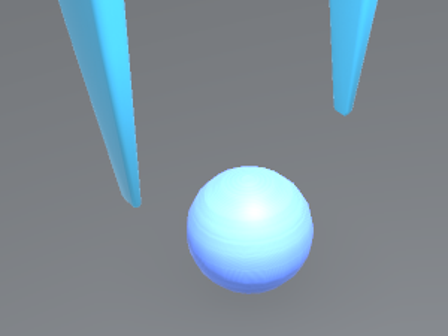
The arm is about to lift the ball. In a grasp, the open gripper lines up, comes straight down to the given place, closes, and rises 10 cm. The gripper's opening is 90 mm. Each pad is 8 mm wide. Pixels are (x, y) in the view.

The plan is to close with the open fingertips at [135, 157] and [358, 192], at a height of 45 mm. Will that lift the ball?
No.
